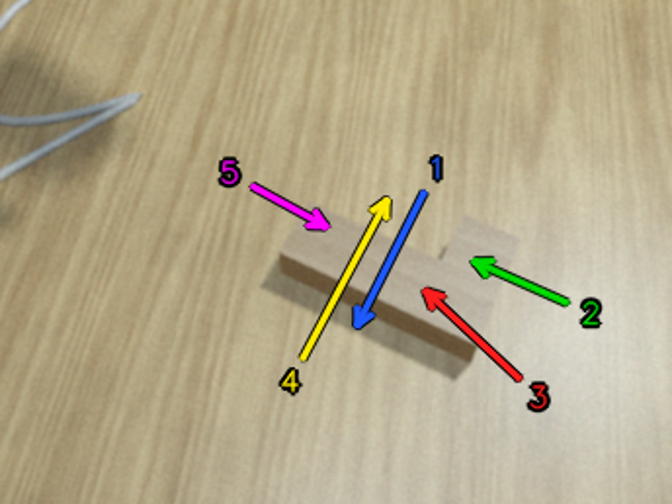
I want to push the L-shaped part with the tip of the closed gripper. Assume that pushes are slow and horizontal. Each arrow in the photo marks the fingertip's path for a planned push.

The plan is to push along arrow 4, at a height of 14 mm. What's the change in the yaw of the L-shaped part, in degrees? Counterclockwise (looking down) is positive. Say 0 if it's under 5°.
-53
